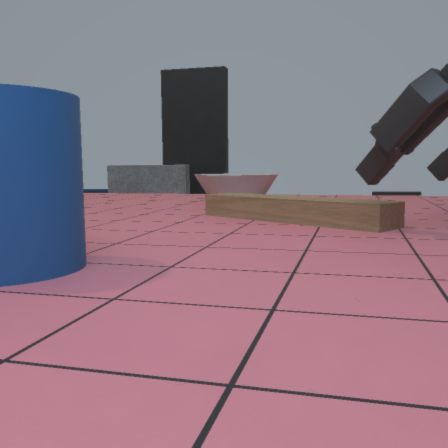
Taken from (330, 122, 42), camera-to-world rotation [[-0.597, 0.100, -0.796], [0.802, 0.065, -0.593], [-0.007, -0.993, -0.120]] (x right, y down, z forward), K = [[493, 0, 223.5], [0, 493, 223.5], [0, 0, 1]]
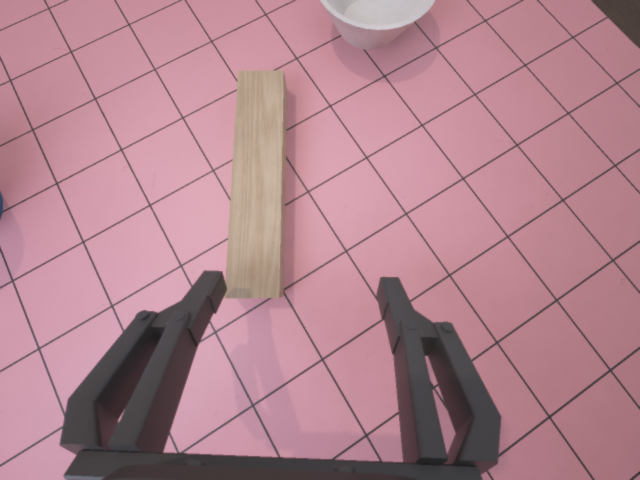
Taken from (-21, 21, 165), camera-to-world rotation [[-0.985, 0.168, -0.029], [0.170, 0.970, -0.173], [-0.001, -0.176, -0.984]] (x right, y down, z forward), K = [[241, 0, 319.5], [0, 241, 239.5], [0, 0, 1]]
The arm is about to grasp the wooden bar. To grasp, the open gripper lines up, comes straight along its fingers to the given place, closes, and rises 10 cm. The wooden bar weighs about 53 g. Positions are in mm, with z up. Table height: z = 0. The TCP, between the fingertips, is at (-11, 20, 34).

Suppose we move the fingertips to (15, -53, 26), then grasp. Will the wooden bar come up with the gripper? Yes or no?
No

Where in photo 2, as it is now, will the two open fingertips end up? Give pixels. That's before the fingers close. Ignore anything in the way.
(176, 170) and (308, 174)

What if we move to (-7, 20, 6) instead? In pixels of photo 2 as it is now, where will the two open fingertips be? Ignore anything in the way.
(235, 281) and (362, 286)
